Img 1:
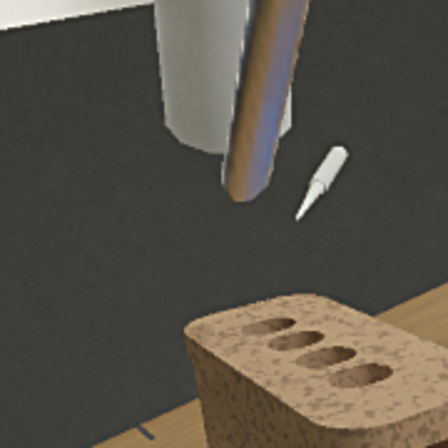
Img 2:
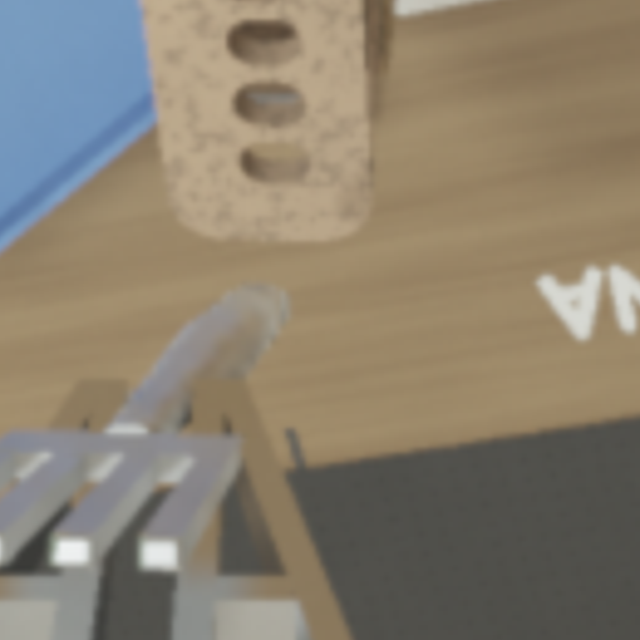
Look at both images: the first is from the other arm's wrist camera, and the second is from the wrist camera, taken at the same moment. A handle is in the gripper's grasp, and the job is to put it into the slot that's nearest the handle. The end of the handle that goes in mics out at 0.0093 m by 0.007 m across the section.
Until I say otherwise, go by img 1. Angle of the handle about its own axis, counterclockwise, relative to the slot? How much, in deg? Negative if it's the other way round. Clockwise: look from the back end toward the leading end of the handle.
-1

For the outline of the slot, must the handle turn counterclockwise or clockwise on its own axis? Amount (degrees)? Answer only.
1 degree counterclockwise

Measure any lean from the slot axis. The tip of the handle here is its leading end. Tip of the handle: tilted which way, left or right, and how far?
13° to the left

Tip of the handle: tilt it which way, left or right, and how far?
13° to the right

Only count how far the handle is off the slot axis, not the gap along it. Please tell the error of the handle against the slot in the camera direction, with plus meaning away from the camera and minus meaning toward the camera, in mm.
+3.4 mm

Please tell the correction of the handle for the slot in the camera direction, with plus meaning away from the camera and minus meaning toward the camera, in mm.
-3.4 mm

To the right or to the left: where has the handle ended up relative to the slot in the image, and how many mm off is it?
To the left, 1.4 mm

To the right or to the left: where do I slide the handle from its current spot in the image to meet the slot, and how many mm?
To the right, 1.4 mm

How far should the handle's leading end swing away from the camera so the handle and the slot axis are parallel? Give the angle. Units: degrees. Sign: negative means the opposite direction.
-40

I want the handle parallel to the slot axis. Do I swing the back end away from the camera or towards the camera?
away
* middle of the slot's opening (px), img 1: (268, 326)
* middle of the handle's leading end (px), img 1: (242, 192)
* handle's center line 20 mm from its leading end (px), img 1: (257, 115)
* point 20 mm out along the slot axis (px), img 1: (254, 226)
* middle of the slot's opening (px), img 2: (274, 163)
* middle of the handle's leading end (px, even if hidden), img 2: (259, 305)
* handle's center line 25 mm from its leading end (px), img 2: (243, 323)
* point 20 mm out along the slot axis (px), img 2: (262, 257)
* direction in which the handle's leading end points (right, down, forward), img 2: [0.07, 0.04, 1.00]
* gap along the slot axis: 26.2 mm
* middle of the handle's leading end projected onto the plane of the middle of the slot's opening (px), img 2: (276, 180)
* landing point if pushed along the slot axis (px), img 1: (261, 321)

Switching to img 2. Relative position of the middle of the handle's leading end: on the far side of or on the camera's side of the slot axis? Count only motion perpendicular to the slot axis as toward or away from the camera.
far side

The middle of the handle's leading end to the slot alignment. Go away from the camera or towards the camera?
towards
